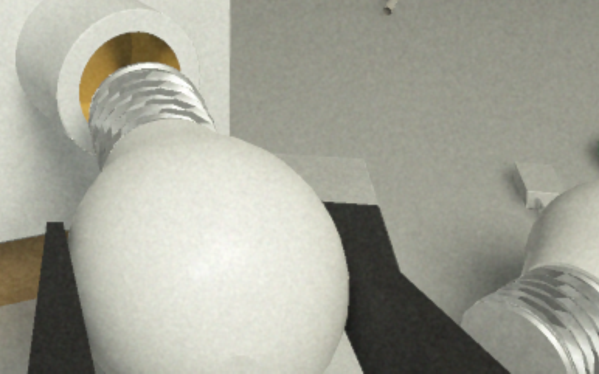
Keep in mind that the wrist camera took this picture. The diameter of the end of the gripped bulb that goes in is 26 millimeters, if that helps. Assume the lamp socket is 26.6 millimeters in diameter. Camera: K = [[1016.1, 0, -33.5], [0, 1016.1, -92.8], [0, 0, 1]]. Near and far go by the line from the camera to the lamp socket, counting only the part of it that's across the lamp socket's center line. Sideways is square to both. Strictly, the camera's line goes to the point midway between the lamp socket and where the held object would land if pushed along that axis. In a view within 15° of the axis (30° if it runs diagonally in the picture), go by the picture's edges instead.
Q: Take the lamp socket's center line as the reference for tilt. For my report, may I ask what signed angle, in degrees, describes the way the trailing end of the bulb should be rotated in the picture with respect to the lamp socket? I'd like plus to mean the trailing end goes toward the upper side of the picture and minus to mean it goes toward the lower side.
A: +17°

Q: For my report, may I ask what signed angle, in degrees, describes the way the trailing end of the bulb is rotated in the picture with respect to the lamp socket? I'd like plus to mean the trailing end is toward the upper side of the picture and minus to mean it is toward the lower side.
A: -17°

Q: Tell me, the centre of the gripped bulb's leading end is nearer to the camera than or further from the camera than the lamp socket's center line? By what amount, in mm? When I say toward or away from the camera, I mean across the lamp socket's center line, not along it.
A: nearer, 2 mm

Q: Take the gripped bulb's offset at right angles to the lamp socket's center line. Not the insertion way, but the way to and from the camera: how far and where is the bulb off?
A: 2 mm too close to the camera

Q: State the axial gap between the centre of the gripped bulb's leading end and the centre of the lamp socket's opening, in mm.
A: 13 mm

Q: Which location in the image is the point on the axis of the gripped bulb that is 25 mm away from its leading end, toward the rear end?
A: (167, 174)

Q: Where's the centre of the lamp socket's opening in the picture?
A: (131, 86)

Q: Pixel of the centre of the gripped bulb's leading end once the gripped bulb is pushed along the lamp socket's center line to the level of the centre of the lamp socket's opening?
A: (119, 92)

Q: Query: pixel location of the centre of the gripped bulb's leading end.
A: (144, 111)

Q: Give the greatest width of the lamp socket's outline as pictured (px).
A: 113 px

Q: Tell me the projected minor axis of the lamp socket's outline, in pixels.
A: 97 px

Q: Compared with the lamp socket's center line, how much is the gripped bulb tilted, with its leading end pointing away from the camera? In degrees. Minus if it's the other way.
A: 8

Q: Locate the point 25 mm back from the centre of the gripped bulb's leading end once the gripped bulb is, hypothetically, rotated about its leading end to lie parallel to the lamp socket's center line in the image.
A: (202, 154)

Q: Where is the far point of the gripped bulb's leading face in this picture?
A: (182, 141)

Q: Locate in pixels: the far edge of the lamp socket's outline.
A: (169, 114)
